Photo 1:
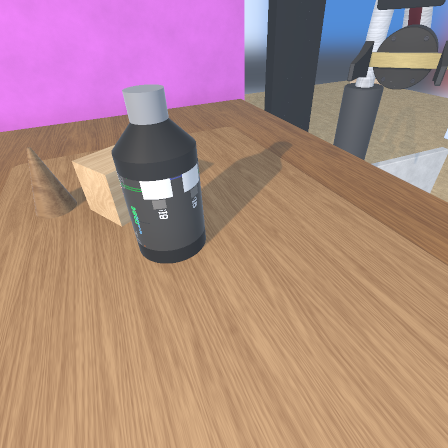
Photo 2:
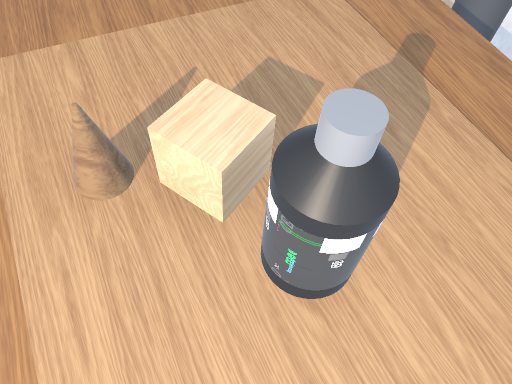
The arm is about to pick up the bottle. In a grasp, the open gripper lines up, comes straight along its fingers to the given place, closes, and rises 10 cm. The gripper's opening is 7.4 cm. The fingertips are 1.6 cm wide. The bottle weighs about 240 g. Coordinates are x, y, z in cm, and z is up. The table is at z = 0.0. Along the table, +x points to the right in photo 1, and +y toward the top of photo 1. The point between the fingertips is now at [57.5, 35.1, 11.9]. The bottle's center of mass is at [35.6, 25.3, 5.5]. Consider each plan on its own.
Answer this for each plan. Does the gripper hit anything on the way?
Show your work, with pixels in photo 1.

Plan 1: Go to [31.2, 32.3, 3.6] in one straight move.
Path of the gripper's tip: [392, 74] to [137, 175]
Height above the table: 11.9 cm to 3.6 cm
After 24.9 cm, a finger hits the cube at [136, 164].
Answer: Yes

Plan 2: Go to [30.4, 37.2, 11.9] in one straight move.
Path of the gripper's tip: [392, 74] to [124, 83]
Height above the table: 11.9 cm to 11.9 cm
Nothing is in the way.
Answer: No

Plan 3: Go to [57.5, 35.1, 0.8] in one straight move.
Path of the gripper's tip: [392, 74] to [363, 177]
Height above the table: 11.9 cm to 0.8 cm
After 8.6 cm, the body of the gripper hits the table at [381, 141].
Answer: Yes

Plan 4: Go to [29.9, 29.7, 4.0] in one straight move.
Path of the gripper's tip: [392, 74] to [117, 184]
Height above the table: 11.9 cm to 4.0 cm
After 22.6 cm, a finger hits the cube at [149, 151].
Answer: Yes
